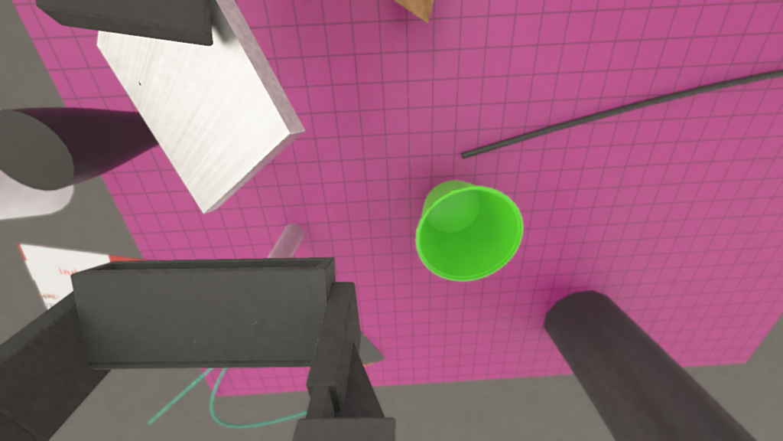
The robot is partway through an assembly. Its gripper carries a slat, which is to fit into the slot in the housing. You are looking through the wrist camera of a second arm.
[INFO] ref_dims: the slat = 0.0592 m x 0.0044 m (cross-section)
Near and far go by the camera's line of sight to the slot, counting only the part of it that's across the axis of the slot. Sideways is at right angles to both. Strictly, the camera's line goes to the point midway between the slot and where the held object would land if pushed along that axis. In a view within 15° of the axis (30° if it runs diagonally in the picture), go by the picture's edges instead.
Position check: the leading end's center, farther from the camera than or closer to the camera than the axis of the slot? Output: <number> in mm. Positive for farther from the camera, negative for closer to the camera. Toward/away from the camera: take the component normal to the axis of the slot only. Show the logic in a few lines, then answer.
Leading end at x=244, y=181, slot at x=211, y=264
Gap along the axis ≈ 22.7 mm
Pushed straight in, it lands at x=251, y=257
Its miss has a component of 0.6 px farther from the camera
Scale that way ≈ 0.85 px/mm
Offset = 0.6 / 0.85 = 0.7 mm
So: 0.7
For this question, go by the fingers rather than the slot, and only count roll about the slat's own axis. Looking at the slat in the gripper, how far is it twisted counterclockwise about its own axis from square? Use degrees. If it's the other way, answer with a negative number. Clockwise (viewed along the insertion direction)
33
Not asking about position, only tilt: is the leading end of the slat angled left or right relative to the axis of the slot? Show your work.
Leading end at x=244, y=181
30 mm back along its center line: x=184, y=81
If it were straight, that would be at x=232, y=68
The difference has a component of 50.9 px left
At about 4.42 px/mm, that's 50.9 / 4.42 = 11.5 mm
Its back end leans asin(11.5 / 30) = 23° that way, so its leading end points right
So: Right
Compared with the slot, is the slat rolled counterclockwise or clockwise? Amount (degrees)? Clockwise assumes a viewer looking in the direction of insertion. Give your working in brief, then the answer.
Across its leading end, its midline runs from x=236, y=183 to x=250, y=178
Matched to the slot, that would run from x=239, y=181 to x=247, y=180
So it's rolled about 34° clockwise
So: Clockwise, 34°
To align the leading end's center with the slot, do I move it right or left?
Left
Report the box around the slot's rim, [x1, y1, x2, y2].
[91, 259, 322, 269]
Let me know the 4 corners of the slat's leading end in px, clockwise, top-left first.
x=203, y=214, x=290, y=133, x=305, y=130, x=216, y=209
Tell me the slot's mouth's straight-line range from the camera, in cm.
9.4 cm
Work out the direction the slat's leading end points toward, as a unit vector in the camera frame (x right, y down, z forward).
[0.46, 0.88, 0.15]
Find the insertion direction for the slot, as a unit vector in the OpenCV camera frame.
[0.02, 0.99, 0.15]
